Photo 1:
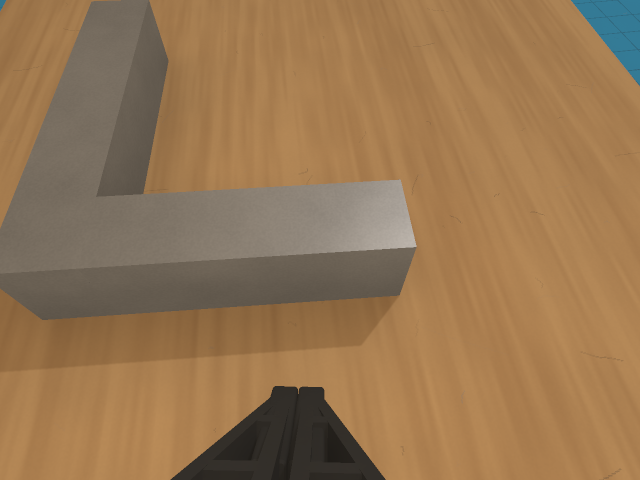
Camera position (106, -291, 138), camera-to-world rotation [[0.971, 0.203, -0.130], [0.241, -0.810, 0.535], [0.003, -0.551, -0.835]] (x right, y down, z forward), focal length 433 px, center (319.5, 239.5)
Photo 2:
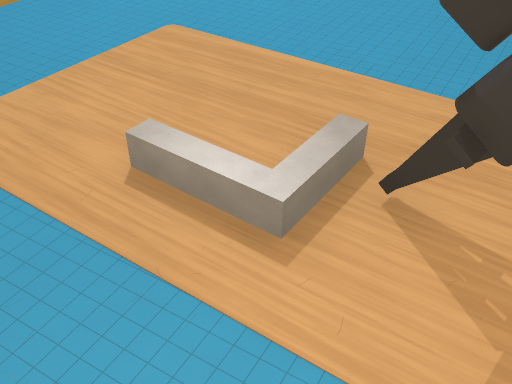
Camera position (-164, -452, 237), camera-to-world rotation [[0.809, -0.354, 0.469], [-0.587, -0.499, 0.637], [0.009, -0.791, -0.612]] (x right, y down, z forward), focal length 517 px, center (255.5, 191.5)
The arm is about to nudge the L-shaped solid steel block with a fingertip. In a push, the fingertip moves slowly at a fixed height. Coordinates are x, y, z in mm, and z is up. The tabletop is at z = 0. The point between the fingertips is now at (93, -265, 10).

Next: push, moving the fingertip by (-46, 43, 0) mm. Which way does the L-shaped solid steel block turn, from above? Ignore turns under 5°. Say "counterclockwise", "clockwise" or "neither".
neither

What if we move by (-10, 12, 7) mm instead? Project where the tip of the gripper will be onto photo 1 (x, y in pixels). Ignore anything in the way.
(273, 347)

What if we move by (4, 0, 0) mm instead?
(310, 408)

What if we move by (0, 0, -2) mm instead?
(299, 407)

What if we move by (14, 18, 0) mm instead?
(359, 355)

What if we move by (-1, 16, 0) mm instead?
(308, 351)
